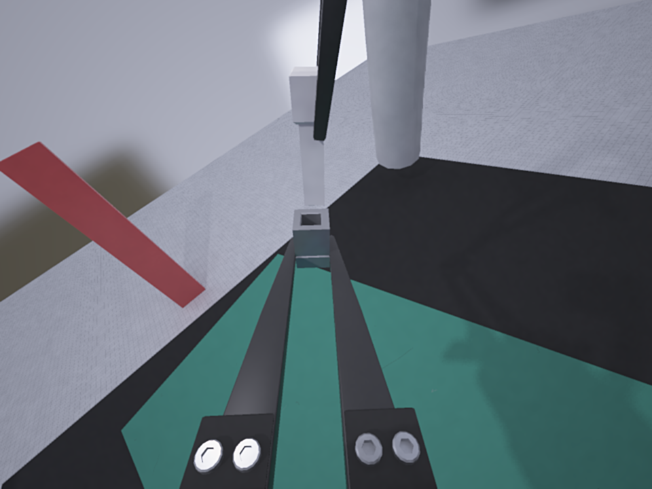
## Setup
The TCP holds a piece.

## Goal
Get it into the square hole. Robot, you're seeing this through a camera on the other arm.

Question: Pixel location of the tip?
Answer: (314, 200)
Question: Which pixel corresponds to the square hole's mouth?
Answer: (311, 218)
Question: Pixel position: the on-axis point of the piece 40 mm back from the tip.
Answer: (310, 93)
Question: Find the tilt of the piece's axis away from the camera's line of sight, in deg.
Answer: 59°
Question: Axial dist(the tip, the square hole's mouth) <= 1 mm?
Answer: No
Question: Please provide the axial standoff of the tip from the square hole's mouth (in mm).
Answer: 9.3 mm
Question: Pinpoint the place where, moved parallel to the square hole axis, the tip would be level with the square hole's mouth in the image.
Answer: (315, 218)
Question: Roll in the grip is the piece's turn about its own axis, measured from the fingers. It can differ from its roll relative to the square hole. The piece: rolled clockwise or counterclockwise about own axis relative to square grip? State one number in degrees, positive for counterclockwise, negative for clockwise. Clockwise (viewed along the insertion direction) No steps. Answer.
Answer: 0
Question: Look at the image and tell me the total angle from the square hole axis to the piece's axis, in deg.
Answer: 0°
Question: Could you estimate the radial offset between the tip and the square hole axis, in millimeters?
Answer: 2.0 mm
